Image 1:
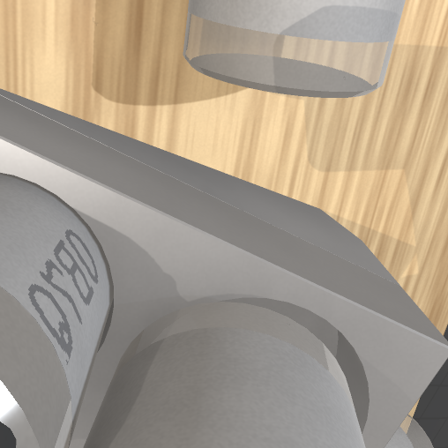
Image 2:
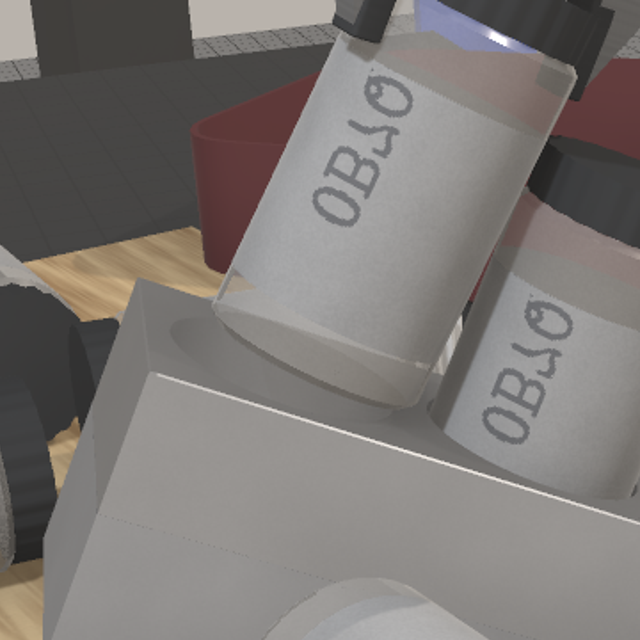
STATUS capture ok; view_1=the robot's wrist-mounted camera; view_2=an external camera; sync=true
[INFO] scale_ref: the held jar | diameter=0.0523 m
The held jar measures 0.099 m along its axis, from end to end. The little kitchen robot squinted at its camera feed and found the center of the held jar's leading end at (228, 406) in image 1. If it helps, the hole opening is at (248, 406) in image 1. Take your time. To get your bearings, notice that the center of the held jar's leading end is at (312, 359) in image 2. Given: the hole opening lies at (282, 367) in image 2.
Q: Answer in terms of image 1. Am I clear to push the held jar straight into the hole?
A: No. Tilt the held jar's back end 6 deg right, pivoting on its leading end. Move the held jar 4 mm right and 4 mm away from the camera. Then slide it straight in.
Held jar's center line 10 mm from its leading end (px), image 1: (226, 435)
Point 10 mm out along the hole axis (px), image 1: (253, 435)
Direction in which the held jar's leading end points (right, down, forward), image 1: [0.13, -0.28, 0.95]
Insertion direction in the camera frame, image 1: [0.03, -0.28, 0.96]
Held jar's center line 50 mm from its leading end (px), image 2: (406, 165)
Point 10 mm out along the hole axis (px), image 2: (297, 328)
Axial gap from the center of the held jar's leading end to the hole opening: 4 mm
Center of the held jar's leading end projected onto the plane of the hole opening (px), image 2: (306, 375)
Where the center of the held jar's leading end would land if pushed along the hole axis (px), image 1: (227, 395)
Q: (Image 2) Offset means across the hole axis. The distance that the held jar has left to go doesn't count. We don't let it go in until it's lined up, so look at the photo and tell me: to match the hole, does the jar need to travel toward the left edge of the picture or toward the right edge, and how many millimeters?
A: Toward the left edge, 6 mm
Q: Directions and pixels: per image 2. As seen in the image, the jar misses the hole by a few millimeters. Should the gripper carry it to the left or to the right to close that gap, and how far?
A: To the left, 6 mm
